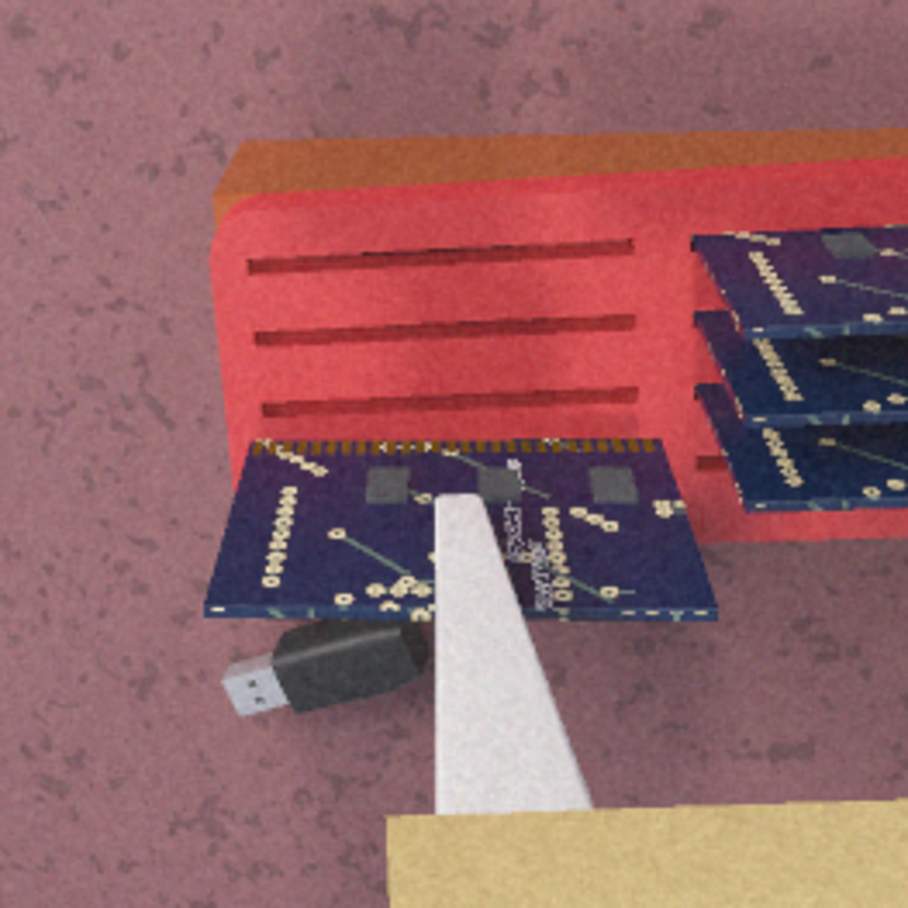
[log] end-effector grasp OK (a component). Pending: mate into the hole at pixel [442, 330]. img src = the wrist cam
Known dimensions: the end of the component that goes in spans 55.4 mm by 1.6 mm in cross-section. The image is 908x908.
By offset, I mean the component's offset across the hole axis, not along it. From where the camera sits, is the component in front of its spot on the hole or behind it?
behind
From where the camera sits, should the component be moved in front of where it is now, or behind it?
in front
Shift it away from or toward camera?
Toward
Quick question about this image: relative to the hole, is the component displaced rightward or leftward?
It's displaced rightward.
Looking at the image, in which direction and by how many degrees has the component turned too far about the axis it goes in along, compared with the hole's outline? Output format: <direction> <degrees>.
clockwise 2
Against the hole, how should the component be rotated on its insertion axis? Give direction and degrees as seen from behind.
Anticlockwise 2°
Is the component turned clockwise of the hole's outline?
Yes.
